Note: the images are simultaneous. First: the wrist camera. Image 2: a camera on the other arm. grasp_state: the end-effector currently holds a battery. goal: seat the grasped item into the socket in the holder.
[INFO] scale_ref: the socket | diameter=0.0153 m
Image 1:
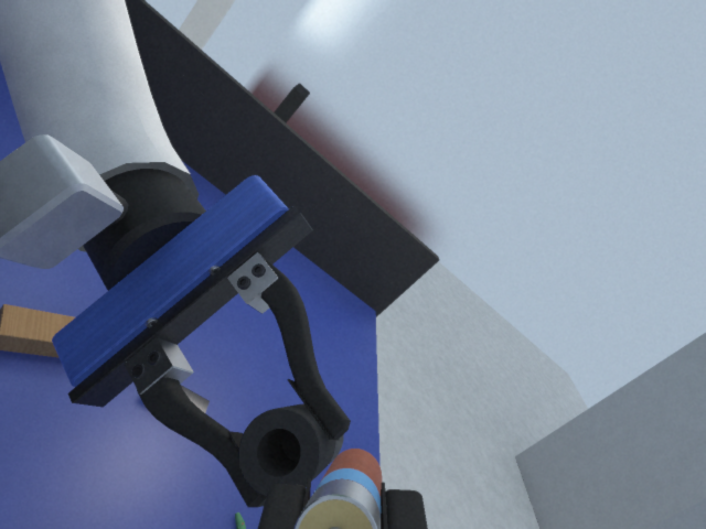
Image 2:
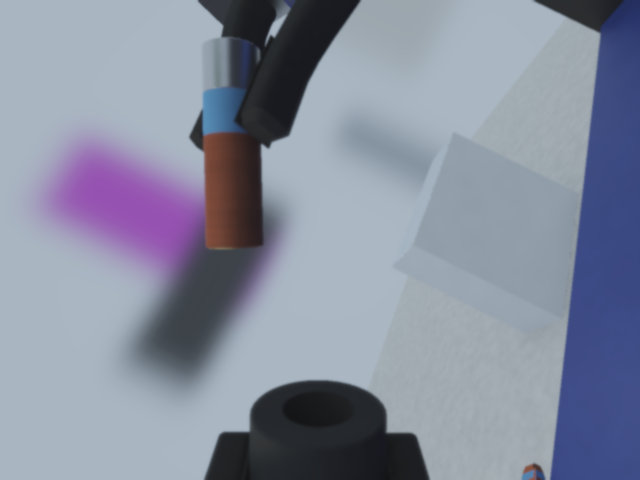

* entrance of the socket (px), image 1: (278, 452)
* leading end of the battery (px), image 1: (355, 476)
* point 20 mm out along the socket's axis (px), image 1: (260, 461)
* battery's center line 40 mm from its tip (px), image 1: (341, 524)
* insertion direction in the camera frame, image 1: [0.11, 0.27, 0.96]
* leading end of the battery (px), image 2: (235, 247)
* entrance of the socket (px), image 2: (318, 407)
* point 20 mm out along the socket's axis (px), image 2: (319, 314)
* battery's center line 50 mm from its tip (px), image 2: (230, 48)
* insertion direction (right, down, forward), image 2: [-0.01, 1.00, 0.07]
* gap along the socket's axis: 31.6 mm
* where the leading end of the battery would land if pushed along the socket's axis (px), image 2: (235, 368)
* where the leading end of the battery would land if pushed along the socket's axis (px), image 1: (366, 458)

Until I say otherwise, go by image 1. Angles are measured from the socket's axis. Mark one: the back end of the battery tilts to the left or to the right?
right

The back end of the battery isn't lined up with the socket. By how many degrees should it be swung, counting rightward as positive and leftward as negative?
-3°

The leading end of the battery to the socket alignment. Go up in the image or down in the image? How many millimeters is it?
up, 1.5 mm

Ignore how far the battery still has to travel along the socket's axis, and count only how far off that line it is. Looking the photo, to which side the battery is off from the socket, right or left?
Right

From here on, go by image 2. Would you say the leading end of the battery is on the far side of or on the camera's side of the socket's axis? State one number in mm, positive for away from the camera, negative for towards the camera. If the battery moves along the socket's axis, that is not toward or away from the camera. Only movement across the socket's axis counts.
+23.0

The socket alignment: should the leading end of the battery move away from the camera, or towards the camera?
towards

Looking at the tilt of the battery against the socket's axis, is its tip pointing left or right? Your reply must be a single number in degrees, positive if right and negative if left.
+1

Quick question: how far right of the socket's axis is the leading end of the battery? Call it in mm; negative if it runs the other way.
-19.3

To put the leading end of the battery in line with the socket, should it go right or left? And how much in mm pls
right, 19.3 mm
